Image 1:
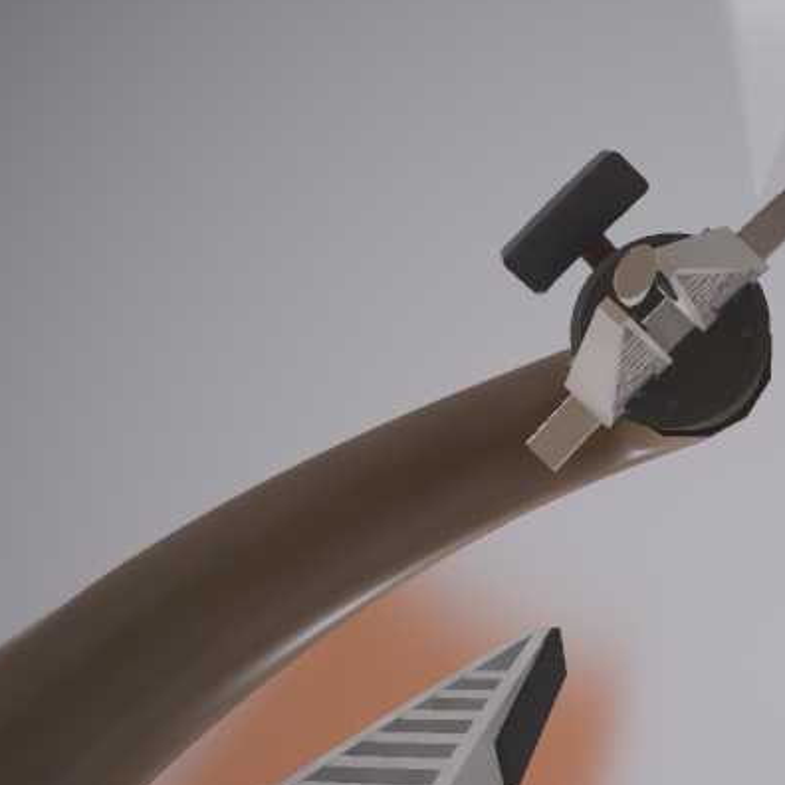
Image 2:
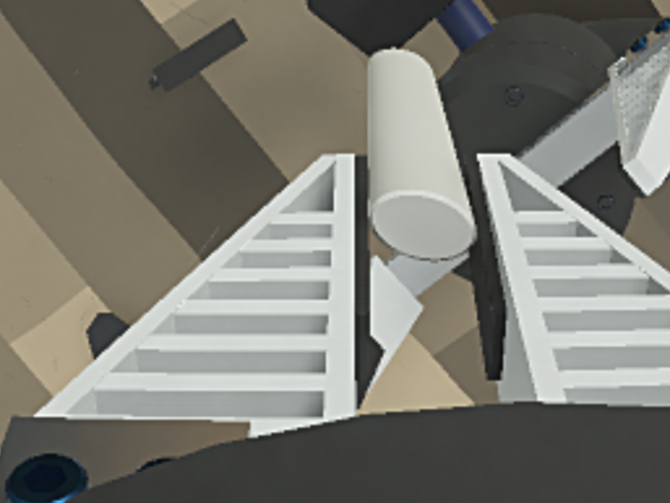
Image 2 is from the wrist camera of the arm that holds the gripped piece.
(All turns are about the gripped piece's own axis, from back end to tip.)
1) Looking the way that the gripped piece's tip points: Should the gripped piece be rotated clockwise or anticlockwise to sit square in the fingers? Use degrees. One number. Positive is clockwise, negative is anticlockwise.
-16.5
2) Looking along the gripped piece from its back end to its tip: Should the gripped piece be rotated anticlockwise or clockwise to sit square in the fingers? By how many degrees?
16.5 degrees anticlockwise
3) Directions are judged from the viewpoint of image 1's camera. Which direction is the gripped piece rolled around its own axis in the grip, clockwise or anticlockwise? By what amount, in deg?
16.5 degrees anticlockwise
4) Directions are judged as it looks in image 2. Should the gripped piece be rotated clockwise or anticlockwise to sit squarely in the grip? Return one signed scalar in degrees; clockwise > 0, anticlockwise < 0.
-16.5
